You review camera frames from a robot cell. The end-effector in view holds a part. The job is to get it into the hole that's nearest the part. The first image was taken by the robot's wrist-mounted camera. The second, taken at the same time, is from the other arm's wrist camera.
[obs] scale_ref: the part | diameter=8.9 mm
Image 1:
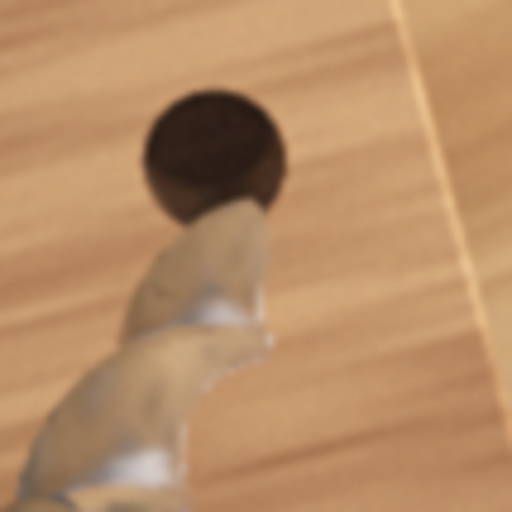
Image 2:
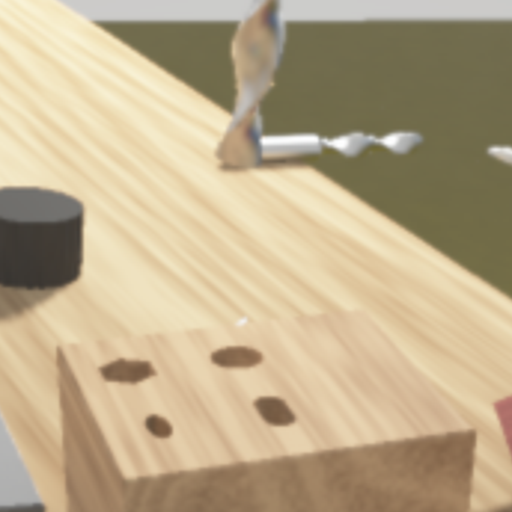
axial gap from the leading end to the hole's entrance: 40.5 mm
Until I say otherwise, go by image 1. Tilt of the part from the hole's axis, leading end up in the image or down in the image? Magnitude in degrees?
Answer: 9 degrees up
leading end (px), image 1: (237, 266)
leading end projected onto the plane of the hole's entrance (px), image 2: (236, 357)
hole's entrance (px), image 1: (214, 161)
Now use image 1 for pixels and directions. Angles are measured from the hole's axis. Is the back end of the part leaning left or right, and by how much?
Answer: Left, 14°
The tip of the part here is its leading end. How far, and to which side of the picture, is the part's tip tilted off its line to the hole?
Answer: 14° to the right
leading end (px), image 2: (237, 160)
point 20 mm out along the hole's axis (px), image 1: (224, 208)
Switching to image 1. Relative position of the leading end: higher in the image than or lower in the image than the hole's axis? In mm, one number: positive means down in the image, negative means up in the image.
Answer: 0.0
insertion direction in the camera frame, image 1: [0.03, -0.03, 1.00]
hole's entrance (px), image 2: (236, 357)
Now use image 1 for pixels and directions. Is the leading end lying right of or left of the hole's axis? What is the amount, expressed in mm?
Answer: 0.0 mm
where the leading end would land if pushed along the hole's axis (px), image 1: (214, 161)
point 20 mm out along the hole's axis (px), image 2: (236, 263)
